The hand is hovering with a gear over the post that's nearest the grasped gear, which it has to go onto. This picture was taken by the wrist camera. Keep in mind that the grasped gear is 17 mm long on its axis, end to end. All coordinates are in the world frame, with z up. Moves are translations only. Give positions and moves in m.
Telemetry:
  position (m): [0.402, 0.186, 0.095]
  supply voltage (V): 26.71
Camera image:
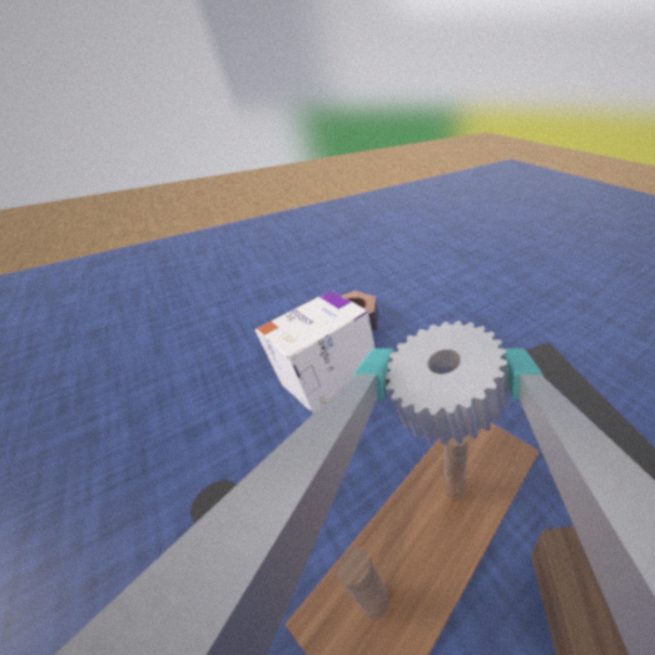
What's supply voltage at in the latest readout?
26.71 V

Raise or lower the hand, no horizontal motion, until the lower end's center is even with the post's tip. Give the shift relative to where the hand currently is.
[0.000, 0.000, -0.034]

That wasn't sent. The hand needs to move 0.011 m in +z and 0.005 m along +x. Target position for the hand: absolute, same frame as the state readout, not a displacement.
[0.407, 0.186, 0.106]
